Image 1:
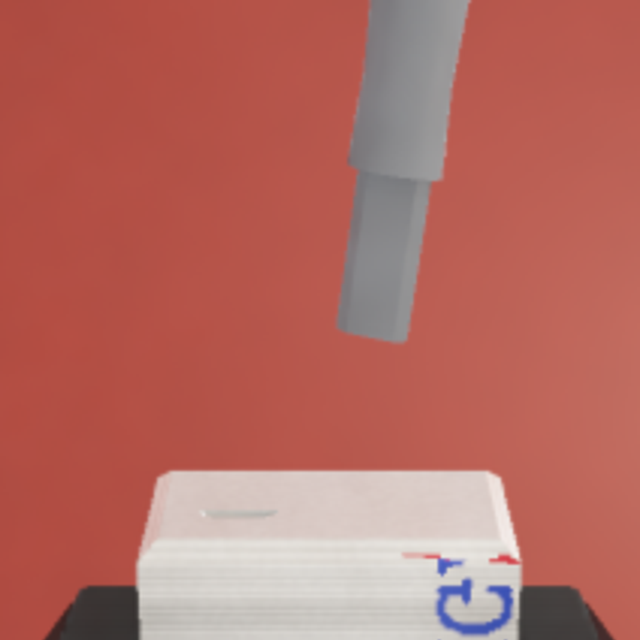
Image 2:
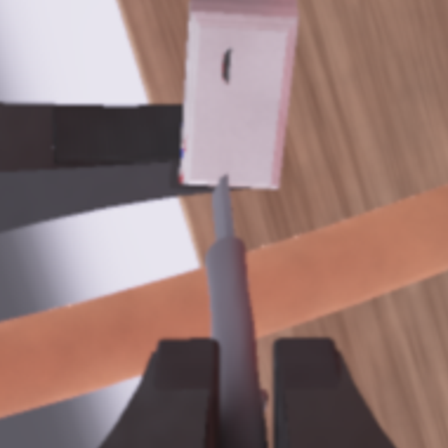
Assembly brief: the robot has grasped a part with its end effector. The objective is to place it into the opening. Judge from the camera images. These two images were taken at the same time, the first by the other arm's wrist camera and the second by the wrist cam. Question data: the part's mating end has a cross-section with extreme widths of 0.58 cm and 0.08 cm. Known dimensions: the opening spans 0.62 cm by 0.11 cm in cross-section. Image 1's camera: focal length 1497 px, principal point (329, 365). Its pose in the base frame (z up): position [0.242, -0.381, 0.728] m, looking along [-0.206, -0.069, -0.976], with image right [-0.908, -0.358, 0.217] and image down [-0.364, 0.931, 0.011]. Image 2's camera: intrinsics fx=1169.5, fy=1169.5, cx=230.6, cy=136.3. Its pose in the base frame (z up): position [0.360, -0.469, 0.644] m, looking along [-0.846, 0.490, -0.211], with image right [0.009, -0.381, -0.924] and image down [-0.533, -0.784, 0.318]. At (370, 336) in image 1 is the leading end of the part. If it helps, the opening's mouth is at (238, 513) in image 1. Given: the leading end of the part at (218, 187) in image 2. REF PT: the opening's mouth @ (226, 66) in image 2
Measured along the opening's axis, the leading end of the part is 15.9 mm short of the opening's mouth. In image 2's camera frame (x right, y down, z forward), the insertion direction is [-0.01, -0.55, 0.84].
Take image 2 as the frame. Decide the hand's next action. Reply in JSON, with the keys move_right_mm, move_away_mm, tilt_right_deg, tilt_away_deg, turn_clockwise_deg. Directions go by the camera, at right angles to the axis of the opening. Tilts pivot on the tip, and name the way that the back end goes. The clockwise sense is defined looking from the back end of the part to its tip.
{"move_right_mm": 1.2, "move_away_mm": -10.7, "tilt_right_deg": -4, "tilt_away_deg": -8, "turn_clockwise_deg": -15}
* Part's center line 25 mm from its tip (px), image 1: (416, 15)
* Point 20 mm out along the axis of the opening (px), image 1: (233, 285)
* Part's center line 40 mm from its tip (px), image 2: (242, 423)
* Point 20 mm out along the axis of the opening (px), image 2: (227, 140)
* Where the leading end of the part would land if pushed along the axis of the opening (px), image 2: (218, 126)
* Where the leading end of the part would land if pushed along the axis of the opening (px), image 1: (368, 516)
